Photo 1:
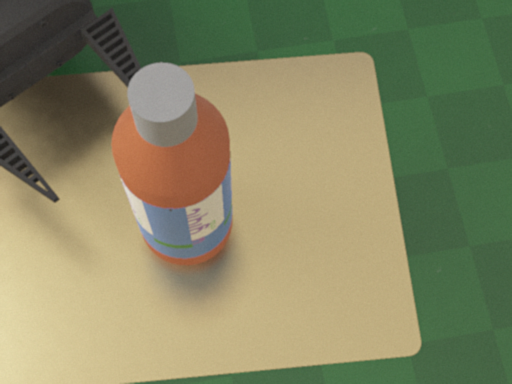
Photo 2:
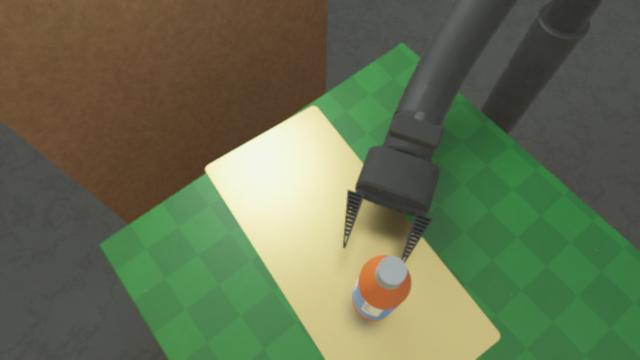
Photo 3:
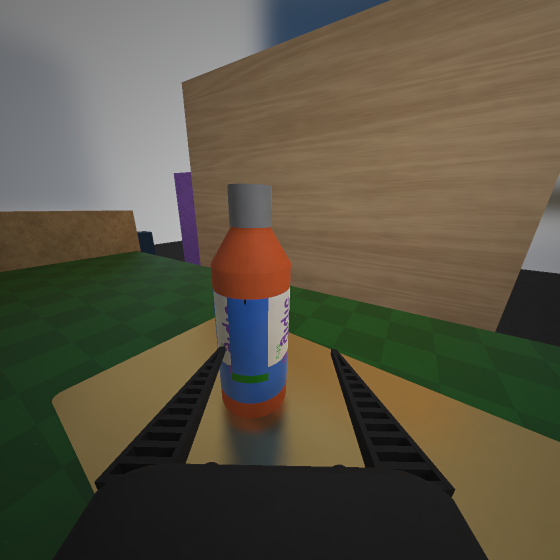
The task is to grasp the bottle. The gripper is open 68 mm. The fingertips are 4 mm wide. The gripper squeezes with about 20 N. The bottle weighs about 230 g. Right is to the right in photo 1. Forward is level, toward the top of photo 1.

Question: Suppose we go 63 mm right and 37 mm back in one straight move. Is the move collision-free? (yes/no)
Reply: no
